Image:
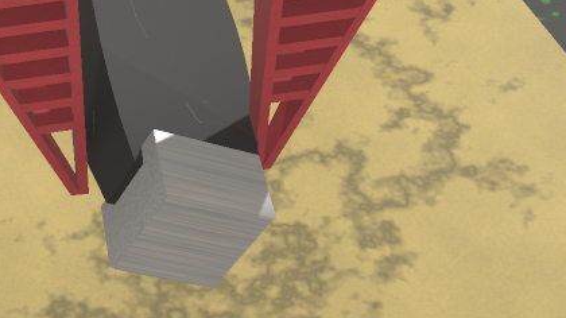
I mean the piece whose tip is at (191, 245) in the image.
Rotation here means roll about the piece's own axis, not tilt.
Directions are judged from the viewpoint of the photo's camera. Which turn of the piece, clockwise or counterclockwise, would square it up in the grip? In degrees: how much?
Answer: 26.6 degrees counterclockwise
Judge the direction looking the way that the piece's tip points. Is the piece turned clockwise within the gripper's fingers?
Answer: no
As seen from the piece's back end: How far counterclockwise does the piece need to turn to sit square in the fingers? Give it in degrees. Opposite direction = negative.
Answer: -26.6
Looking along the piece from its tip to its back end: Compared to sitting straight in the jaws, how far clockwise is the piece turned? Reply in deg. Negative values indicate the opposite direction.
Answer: 26.6
